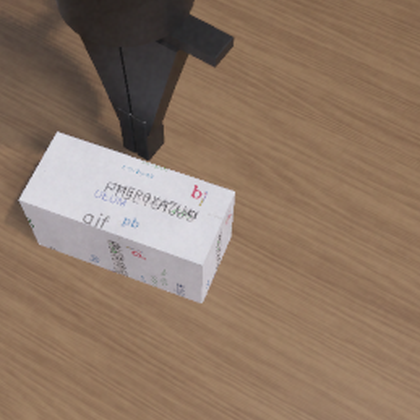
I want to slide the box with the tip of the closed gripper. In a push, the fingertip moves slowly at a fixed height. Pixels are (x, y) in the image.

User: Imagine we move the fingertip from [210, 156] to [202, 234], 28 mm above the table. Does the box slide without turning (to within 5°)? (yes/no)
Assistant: no
